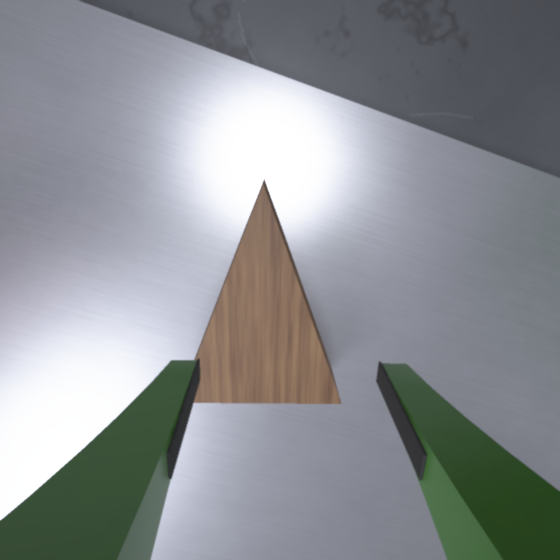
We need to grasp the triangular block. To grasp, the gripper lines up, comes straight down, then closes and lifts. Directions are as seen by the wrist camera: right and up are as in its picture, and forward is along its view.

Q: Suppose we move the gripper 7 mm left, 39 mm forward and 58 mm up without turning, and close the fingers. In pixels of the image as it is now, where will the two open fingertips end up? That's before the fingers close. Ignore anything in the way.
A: [201, 198] and [334, 202]

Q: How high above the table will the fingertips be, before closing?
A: 5 mm

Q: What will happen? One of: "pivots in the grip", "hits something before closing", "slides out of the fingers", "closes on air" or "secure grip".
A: secure grip
